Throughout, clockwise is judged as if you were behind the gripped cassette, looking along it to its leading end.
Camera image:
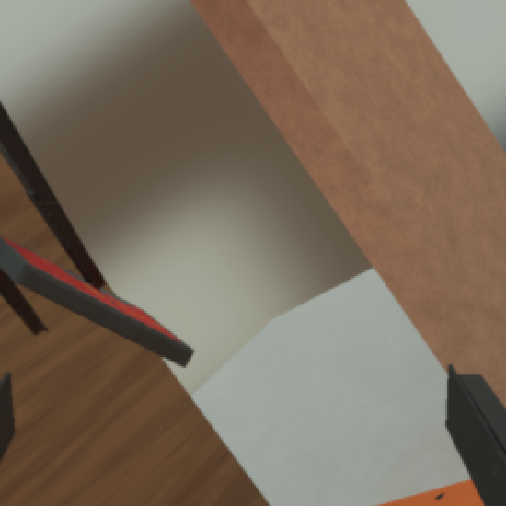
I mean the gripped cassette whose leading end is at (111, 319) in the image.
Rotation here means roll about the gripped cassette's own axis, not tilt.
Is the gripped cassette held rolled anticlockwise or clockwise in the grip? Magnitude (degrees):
clockwise, 27°
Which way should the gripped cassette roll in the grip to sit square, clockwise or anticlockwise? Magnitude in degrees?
anticlockwise, 27°
